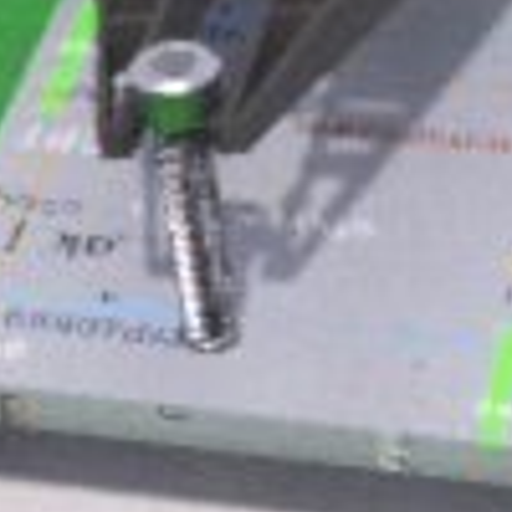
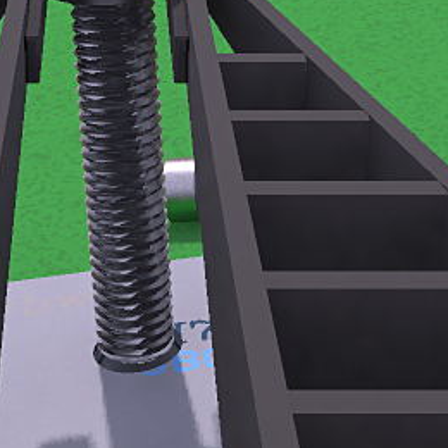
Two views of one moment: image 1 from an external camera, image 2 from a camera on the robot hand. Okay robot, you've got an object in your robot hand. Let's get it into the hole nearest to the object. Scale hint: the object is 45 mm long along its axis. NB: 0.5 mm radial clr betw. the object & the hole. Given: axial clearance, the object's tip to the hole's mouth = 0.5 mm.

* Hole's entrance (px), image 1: [209, 333]
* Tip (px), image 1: [210, 330]
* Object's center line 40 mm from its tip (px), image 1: [176, 91]
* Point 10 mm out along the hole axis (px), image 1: [208, 276]
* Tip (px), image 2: [135, 343]
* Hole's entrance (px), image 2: [137, 346]
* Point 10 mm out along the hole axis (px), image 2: [122, 258]
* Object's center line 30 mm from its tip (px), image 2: [116, 63]
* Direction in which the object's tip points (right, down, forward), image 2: [0.07, 0.95, 0.30]
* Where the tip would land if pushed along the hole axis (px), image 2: [136, 347]
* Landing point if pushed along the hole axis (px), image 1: [210, 333]
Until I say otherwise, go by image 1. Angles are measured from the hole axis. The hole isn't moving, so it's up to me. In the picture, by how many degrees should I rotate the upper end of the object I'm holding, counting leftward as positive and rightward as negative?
-5°
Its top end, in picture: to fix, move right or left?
right
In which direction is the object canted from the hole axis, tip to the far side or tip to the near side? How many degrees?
Near side, 1°
